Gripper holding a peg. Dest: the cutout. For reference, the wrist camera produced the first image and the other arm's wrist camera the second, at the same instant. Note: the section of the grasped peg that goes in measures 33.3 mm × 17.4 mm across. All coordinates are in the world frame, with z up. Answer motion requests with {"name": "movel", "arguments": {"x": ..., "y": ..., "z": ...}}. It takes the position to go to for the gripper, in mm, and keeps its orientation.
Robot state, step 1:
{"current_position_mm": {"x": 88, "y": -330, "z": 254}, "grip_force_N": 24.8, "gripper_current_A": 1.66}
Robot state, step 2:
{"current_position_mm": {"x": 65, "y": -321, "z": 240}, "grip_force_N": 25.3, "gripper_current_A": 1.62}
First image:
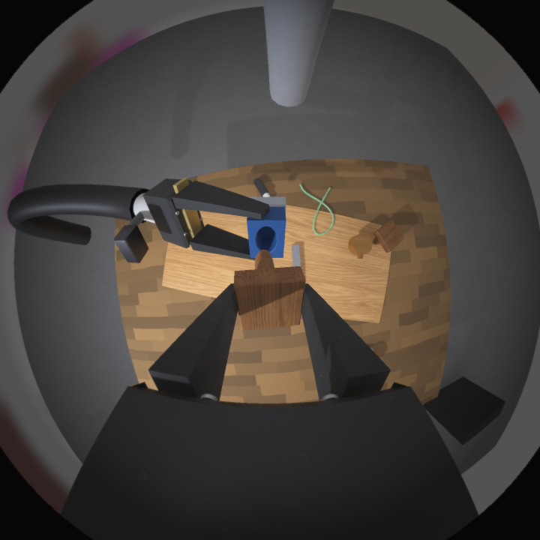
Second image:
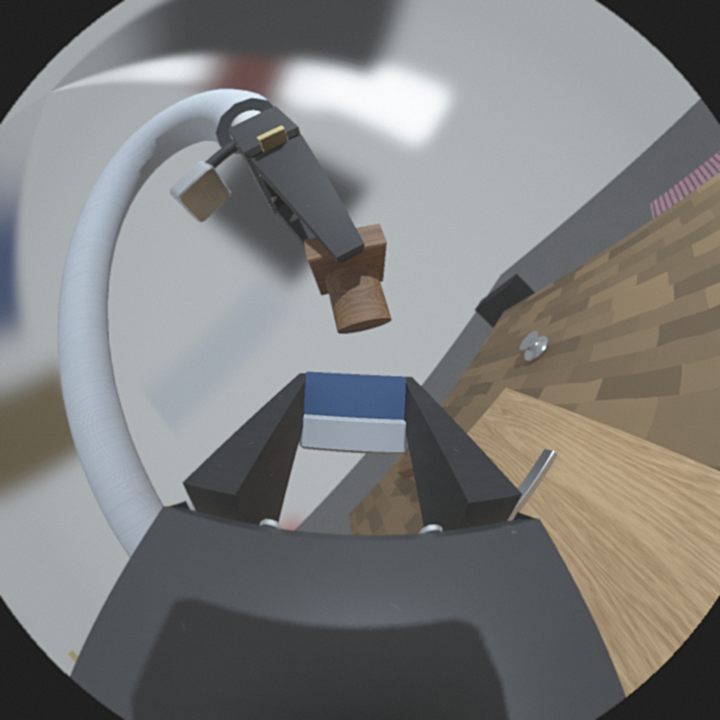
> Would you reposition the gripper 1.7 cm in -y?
{"name": "movel", "arguments": {"x": 65, "y": -338, "z": 240}}

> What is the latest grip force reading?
25.3 N

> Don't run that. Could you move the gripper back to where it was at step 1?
{"name": "movel", "arguments": {"x": 88, "y": -330, "z": 254}}
